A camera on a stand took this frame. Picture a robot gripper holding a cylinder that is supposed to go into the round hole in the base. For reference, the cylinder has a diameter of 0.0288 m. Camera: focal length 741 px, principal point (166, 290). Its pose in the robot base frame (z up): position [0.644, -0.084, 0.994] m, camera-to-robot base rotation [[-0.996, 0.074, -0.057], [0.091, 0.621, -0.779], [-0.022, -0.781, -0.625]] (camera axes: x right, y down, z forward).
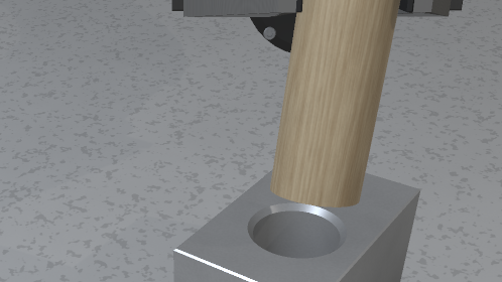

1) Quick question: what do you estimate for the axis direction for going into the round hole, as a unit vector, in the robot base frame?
[0.00, 0.00, -1.00]

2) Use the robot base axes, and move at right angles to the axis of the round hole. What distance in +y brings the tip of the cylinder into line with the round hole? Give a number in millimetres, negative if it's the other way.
-3.1

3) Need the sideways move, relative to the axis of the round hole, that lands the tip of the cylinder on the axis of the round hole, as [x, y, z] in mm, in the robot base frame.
[3.7, -3.1, 0.0]

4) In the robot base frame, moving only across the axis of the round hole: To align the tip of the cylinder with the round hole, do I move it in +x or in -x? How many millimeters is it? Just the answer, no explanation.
+x, 3.7 mm

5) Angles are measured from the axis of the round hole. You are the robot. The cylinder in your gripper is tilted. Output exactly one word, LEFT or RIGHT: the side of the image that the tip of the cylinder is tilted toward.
LEFT

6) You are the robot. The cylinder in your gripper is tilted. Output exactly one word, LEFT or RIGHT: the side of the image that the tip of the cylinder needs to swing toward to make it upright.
RIGHT

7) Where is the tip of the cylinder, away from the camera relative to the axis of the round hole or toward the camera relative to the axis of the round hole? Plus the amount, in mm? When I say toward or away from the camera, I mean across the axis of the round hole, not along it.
Toward, 1.9 mm

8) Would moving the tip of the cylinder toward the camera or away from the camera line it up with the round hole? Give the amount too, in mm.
Away, 1.9 mm

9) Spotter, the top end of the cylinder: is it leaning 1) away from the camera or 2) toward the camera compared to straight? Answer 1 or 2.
1

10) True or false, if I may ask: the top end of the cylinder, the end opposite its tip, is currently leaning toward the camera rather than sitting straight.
False

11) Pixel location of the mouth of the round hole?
(296, 229)

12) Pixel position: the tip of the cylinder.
(314, 193)

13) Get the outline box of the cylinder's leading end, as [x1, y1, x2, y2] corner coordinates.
[270, 181, 359, 207]

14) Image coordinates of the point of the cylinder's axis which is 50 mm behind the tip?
(343, 31)

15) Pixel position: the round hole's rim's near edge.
(293, 254)

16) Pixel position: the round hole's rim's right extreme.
(340, 233)

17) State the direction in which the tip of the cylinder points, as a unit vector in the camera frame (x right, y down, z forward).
[-0.09, 0.91, 0.39]

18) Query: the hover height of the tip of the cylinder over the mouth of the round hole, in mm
15.6 mm

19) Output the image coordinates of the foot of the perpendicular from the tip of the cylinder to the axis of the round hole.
(301, 189)

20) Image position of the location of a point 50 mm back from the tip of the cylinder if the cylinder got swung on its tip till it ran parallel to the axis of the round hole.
(332, 40)

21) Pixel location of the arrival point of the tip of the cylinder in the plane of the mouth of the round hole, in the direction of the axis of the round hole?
(309, 233)
